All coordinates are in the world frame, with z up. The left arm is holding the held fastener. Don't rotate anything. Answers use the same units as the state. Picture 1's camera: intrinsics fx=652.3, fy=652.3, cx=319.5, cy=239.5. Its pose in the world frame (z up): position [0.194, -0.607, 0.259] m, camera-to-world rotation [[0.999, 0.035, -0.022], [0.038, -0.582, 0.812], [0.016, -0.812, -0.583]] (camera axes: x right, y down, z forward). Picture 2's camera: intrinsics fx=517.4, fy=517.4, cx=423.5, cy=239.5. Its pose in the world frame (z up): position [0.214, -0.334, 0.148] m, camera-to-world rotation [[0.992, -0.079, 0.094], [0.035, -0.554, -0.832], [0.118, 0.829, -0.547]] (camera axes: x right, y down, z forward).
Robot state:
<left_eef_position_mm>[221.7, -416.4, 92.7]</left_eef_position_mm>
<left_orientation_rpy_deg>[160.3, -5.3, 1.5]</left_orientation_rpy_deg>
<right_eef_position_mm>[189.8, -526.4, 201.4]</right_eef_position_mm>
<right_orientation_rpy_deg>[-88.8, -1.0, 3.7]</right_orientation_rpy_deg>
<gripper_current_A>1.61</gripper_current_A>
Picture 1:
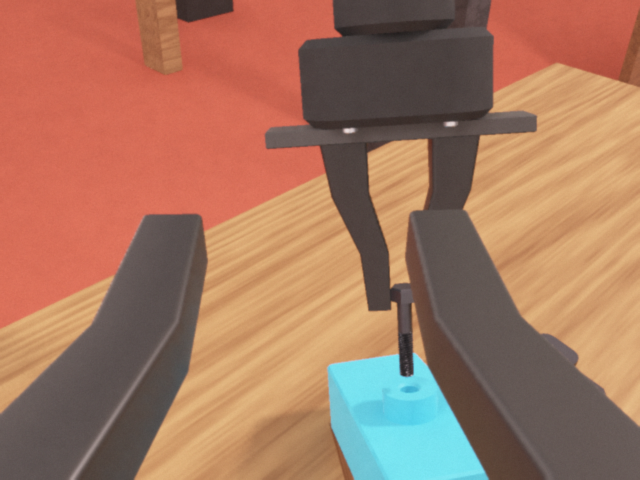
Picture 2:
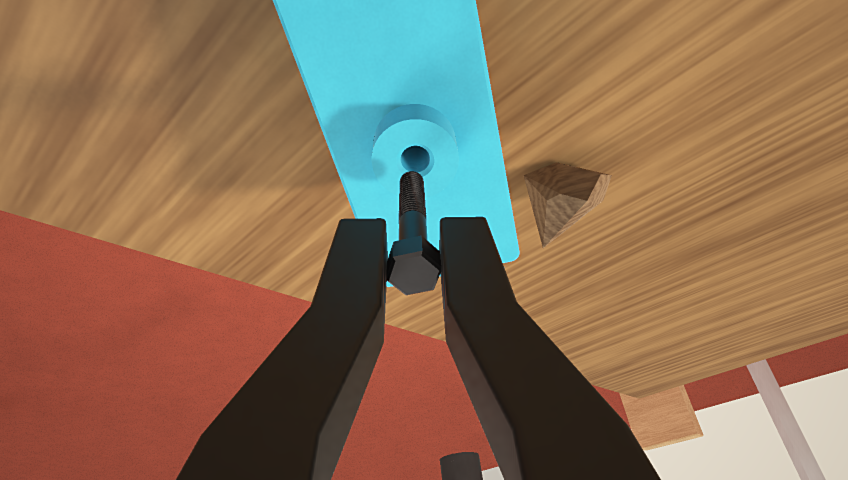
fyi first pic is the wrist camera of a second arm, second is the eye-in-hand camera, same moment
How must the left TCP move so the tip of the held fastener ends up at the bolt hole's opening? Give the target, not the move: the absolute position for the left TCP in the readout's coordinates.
[223.4, -417.0, 85.8]

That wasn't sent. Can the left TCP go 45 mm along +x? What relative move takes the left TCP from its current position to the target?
[45.0, 0.0, 0.0]
